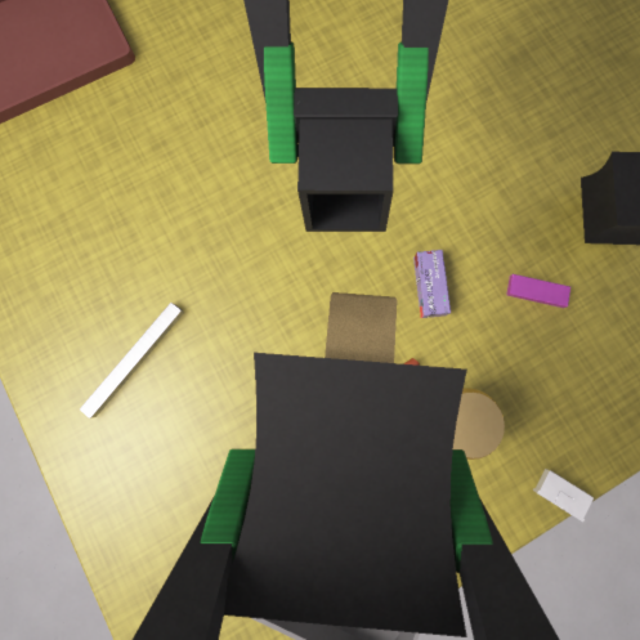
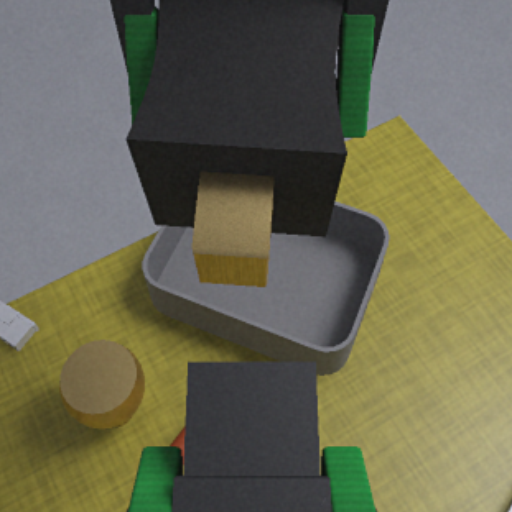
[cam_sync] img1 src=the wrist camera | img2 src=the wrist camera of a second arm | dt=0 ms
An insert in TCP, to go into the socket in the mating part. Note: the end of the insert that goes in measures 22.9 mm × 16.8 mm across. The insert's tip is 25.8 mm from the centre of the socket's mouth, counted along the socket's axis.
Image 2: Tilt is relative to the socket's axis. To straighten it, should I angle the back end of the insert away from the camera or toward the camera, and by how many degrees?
Away from the camera, 4 degrees
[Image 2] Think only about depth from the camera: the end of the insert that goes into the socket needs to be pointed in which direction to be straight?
Toward the camera
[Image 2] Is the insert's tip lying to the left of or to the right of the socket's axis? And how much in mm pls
4.7 mm left
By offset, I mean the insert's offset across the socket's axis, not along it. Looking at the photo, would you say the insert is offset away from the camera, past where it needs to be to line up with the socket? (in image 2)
Yes
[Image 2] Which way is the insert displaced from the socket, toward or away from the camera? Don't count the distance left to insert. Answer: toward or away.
away
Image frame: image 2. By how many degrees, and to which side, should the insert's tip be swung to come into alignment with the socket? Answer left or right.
4 degrees, right
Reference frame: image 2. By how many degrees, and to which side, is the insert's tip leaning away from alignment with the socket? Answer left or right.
4 degrees, left
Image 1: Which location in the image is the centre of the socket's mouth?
(345, 212)
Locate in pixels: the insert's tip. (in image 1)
(362, 306)
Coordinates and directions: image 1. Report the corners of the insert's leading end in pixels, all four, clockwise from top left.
(332, 292), (395, 296), (389, 319), (334, 315)
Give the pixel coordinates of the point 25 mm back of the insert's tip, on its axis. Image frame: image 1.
(356, 400)
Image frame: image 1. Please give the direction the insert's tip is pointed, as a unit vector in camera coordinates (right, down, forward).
[0.08, -0.93, 0.37]
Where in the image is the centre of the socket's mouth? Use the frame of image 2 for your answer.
(251, 380)
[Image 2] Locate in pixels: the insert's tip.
(231, 271)
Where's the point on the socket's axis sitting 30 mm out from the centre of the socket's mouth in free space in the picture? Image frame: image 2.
(251, 248)
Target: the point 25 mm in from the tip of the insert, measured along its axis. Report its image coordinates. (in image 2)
(240, 173)
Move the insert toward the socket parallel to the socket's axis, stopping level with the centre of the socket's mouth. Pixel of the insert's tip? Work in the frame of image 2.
(229, 384)
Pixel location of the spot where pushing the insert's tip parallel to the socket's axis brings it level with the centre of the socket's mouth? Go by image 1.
(362, 217)
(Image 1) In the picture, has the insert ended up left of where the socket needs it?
No
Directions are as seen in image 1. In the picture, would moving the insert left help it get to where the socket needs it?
Yes
